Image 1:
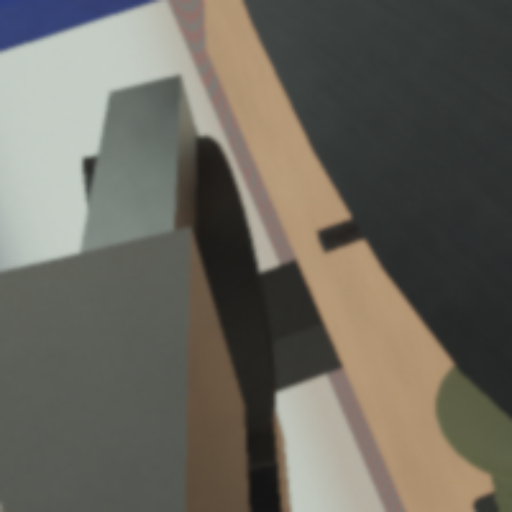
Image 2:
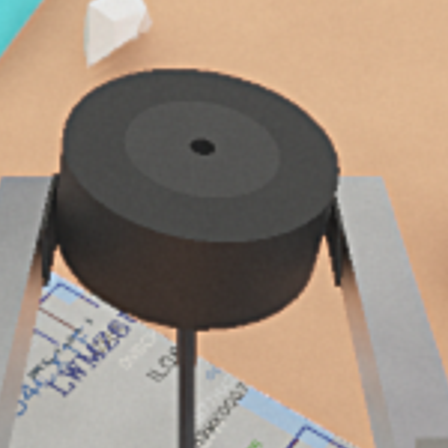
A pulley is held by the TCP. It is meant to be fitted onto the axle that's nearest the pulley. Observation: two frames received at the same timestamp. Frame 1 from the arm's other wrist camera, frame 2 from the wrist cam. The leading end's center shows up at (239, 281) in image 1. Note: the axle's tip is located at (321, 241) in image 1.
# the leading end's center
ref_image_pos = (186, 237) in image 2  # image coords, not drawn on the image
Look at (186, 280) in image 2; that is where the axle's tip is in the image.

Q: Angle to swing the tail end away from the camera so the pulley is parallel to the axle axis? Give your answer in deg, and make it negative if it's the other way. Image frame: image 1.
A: 0.8

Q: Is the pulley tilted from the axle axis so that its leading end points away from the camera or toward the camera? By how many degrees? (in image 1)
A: 0.8 deg away

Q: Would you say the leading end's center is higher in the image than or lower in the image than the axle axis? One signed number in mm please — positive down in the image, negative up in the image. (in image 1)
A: 1.4

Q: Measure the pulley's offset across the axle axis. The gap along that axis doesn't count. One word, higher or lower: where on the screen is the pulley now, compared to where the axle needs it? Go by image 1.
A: lower

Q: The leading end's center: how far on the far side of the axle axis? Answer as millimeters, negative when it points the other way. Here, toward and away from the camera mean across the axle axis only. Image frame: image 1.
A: -2.7

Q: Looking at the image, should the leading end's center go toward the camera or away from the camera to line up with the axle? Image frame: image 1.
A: away

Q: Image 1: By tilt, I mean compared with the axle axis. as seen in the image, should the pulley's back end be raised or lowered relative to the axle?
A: it should be lowered.
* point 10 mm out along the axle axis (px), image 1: (257, 264)
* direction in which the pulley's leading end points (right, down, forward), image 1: [0.97, -0.19, 0.13]
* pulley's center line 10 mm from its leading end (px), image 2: (194, 190)
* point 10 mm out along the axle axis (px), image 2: (186, 239)
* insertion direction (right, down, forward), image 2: [-0.01, 0.76, 0.66]
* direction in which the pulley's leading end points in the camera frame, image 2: [-0.15, 0.79, 0.60]
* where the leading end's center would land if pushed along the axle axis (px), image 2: (186, 293)
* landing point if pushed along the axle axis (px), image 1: (328, 249)

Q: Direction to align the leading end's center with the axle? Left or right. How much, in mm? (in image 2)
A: 0.0 mm

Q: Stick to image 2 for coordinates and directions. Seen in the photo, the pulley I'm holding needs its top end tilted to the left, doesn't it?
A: Yes

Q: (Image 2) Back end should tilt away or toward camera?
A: toward
